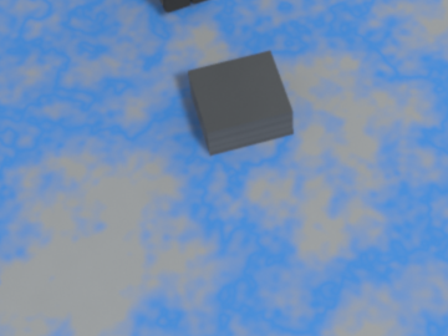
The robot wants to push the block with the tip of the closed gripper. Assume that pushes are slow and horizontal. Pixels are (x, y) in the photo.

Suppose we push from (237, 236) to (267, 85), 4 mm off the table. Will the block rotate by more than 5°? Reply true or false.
true
